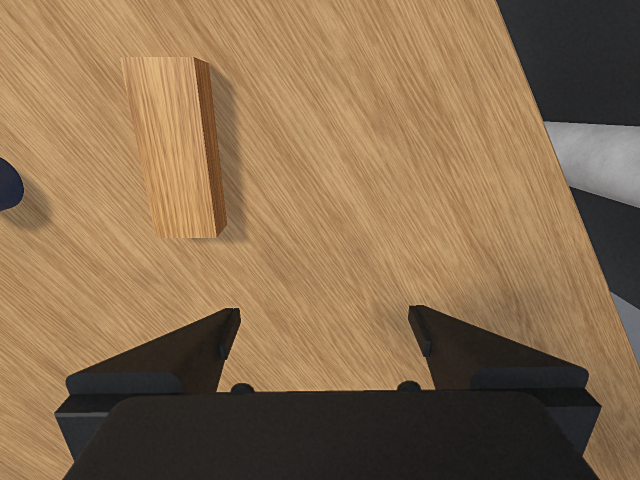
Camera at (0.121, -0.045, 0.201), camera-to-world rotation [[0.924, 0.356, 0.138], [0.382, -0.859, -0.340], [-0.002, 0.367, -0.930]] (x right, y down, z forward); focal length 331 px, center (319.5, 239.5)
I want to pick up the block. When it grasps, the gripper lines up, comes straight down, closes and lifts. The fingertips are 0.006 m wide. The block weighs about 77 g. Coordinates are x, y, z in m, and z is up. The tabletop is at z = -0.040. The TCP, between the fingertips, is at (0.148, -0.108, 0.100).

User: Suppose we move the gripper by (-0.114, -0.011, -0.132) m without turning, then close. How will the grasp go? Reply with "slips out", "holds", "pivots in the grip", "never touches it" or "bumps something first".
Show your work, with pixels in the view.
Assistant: Open fingertips: (120, 163) and (207, 161)
Their height above the table: 0.009 m
Way in: a finger hits the block at (197, 161).
Answer: bumps something first

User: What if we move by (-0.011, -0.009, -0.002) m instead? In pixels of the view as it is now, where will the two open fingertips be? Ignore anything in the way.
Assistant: (204, 321) and (367, 319)

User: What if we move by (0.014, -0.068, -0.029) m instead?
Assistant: (239, 393) and (355, 392)

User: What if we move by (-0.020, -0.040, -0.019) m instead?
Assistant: (180, 347) and (315, 345)

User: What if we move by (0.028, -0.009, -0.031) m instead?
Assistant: (307, 310) and (436, 308)
